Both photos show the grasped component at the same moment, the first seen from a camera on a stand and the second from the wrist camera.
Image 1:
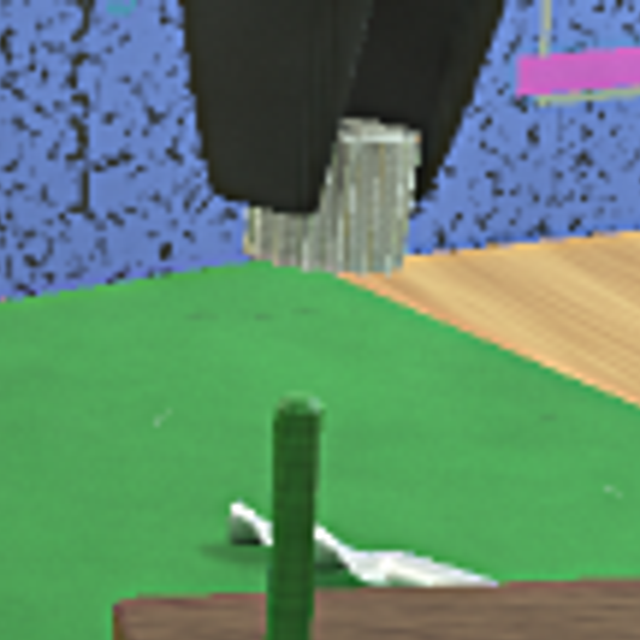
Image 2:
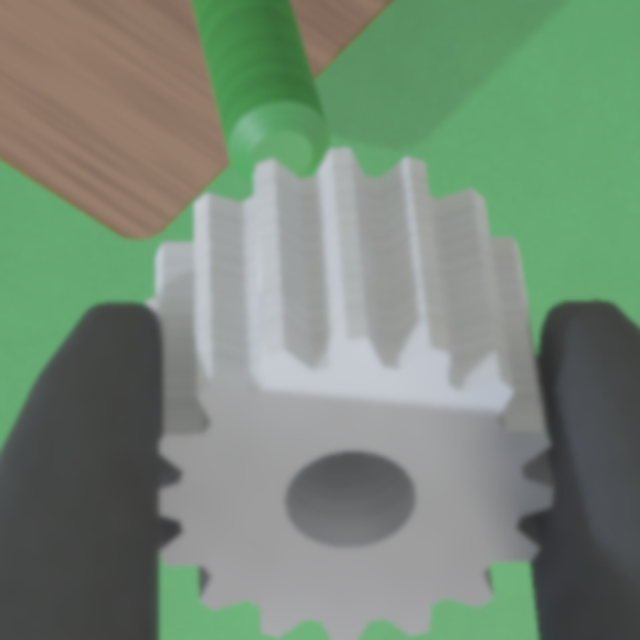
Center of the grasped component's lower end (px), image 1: (323, 258)
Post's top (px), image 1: (299, 396)
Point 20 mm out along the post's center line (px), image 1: (305, 246)
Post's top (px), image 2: (282, 156)
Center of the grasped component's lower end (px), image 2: (335, 305)
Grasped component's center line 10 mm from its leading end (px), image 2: (344, 420)
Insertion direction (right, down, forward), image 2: [-0.09, -0.68, 0.73]
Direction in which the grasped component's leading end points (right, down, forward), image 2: [0.02, -0.68, 0.73]
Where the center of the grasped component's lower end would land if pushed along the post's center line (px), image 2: (283, 117)
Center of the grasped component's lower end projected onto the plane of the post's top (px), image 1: (316, 401)

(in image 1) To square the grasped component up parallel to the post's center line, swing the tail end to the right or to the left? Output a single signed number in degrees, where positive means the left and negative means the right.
4.1

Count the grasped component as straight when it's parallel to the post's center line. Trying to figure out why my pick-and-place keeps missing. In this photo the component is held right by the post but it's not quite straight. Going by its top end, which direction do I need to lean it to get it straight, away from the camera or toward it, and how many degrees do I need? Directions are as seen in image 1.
Toward the camera, 5.4°

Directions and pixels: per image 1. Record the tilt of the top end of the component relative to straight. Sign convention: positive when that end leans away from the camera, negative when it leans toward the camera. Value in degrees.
5.4°

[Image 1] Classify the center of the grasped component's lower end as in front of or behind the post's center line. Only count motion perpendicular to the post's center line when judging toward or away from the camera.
In front

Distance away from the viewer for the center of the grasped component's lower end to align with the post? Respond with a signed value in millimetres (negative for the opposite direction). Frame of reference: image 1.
1.8

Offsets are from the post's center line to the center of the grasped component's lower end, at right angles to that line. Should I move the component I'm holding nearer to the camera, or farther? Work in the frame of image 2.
I should move it farther.

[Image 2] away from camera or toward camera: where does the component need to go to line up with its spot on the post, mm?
away from camera, 2.8 mm

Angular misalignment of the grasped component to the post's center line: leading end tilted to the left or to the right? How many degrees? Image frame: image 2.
6.5° right

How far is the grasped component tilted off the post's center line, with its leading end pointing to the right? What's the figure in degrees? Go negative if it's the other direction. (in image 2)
6.5
